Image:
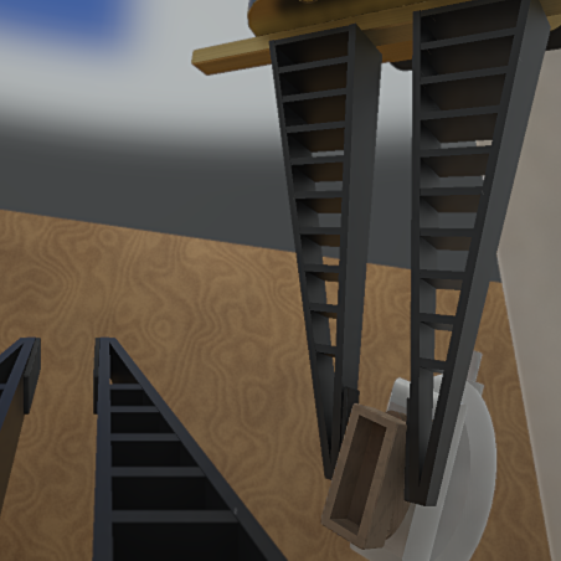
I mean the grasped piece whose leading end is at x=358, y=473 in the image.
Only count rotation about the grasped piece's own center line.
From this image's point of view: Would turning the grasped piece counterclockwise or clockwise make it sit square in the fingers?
counterclockwise
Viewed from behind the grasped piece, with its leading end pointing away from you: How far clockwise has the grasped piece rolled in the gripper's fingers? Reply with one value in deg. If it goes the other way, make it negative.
-13.3
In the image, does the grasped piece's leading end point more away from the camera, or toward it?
toward
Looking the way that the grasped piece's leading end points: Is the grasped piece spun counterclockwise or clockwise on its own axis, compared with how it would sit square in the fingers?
counterclockwise
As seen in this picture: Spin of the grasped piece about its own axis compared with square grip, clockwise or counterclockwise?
clockwise
